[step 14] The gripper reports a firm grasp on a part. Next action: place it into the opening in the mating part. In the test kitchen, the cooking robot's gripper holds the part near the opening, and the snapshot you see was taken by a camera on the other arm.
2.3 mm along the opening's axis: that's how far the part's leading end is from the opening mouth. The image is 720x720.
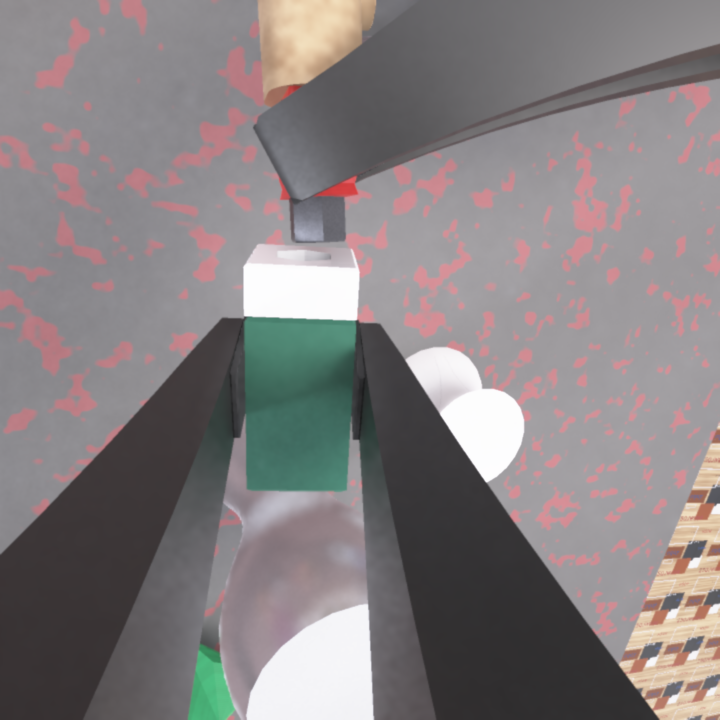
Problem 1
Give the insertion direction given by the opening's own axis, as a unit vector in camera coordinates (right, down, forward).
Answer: [-0.06, 0.94, 0.34]

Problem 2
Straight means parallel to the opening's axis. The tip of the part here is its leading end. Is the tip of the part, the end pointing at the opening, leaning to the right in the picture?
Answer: Yes

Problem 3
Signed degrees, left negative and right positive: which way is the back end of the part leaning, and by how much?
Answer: -4.3°

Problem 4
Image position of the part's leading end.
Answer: (318, 241)

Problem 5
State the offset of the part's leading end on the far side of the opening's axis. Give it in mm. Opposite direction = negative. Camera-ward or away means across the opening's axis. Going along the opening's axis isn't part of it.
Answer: -0.8

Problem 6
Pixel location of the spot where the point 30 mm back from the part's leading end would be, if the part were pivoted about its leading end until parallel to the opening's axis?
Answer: (325, 20)

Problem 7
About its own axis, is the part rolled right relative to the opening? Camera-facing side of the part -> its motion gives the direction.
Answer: Yes

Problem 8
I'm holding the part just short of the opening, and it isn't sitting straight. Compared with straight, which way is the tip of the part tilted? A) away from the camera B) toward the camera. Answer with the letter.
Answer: B

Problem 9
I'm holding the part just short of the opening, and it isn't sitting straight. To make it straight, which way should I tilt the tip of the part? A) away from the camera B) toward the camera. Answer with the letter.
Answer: A

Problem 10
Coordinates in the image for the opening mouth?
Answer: (303, 255)

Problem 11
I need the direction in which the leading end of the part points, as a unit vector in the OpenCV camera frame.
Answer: [0.02, 0.97, 0.23]

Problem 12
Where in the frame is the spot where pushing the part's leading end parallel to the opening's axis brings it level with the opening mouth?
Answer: (317, 256)

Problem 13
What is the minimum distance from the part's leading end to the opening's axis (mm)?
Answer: 2.3 mm
